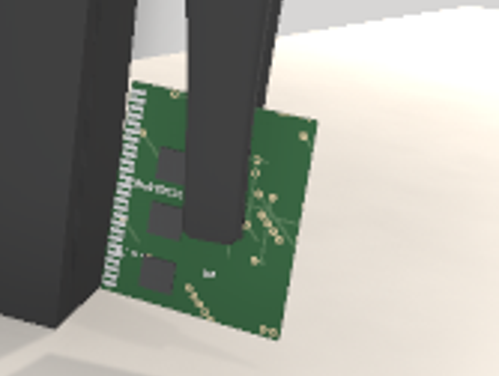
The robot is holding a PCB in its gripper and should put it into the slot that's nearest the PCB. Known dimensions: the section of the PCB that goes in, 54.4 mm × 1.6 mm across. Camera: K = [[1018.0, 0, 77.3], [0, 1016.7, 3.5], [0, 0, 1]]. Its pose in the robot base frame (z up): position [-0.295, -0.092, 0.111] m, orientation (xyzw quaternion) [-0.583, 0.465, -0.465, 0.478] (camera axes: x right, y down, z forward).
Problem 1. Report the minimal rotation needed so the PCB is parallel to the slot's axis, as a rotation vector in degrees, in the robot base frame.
[-3, 1, 0]
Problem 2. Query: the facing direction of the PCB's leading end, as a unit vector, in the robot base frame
[0.24, 0.97, 0.05]
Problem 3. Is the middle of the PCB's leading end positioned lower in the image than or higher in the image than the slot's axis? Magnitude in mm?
Higher, 1 mm
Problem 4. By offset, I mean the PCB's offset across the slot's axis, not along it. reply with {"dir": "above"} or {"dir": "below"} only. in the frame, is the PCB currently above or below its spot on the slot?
{"dir": "above"}
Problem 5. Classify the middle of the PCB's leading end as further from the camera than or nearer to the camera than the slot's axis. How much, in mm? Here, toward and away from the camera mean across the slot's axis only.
Hard to tell from this view: probably between 7 mm nearer and 3 mm further. I'd look again from closer, or from another side.
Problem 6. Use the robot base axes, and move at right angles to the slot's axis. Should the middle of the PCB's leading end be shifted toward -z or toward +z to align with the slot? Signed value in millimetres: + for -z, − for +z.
1
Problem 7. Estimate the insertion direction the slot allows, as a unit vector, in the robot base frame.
[0.24, 0.97, 0.00]
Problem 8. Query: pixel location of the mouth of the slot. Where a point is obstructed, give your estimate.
(81,182)
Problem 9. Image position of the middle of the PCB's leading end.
(116,185)
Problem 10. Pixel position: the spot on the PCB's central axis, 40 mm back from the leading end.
(273,225)
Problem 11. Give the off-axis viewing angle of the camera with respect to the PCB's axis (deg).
74 degrees
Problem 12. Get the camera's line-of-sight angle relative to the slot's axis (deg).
71 degrees
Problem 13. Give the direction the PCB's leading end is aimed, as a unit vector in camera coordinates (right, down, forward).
[-0.92, -0.18, 0.35]
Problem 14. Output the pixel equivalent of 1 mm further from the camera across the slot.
1.3
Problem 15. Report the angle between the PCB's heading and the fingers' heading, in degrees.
95 degrees
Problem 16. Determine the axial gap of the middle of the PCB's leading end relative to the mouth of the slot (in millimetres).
10 mm
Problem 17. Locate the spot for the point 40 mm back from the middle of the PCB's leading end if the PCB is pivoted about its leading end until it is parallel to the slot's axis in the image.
(274,218)
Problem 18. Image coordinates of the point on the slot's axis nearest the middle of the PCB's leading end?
(116,190)
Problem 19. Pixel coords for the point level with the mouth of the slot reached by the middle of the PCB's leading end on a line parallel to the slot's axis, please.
(81,178)
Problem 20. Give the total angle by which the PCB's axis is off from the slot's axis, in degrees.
3 degrees
